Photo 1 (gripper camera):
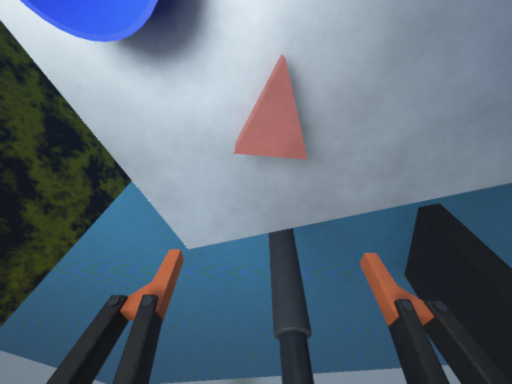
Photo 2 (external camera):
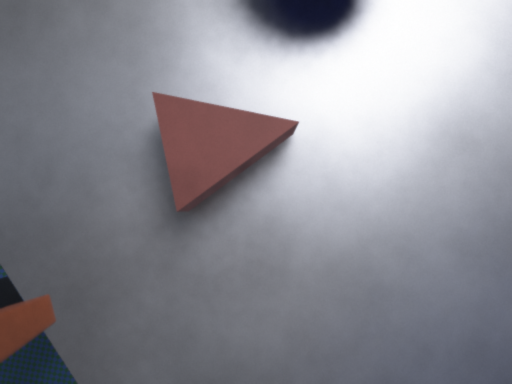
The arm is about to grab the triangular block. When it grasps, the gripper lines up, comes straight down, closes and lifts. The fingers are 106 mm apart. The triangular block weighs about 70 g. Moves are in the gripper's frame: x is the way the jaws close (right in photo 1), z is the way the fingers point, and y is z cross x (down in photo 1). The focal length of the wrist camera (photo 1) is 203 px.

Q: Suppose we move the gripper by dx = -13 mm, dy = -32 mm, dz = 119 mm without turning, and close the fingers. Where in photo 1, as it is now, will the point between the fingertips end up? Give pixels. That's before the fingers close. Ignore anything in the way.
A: [254, 130]

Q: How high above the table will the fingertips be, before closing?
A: 6 mm

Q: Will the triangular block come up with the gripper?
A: Yes

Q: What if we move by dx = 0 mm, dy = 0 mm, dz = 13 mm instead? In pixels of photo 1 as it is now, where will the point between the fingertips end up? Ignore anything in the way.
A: [271, 239]

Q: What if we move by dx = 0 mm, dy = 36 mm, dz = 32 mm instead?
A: [267, 249]

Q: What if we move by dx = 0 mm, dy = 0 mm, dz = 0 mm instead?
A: [271, 256]

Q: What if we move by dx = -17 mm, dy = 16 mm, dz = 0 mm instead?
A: [244, 271]
